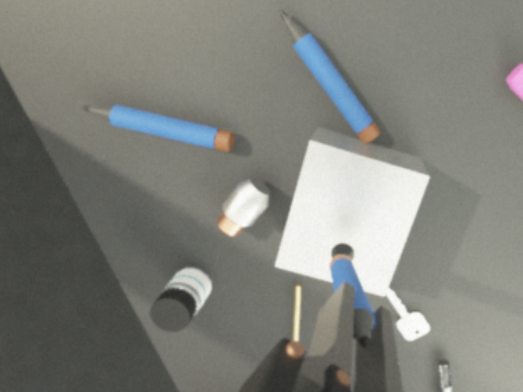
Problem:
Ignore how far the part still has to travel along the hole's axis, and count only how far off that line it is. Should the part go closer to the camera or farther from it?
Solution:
Farther
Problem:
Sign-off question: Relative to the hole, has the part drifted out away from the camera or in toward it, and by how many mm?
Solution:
In toward the camera, 5.8 mm
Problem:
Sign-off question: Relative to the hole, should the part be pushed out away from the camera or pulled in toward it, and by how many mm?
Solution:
Out away from the camera, 5.8 mm
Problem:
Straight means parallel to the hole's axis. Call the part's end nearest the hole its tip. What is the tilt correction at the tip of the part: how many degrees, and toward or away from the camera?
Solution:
14° toward the camera
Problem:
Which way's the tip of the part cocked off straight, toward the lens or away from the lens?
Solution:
Away
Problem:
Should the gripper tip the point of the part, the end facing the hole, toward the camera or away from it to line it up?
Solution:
Toward the camera
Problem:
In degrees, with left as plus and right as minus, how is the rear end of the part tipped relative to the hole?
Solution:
-7°
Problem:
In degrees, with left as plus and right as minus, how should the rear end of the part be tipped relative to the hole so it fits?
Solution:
+7°
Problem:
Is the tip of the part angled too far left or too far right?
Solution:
Too far left
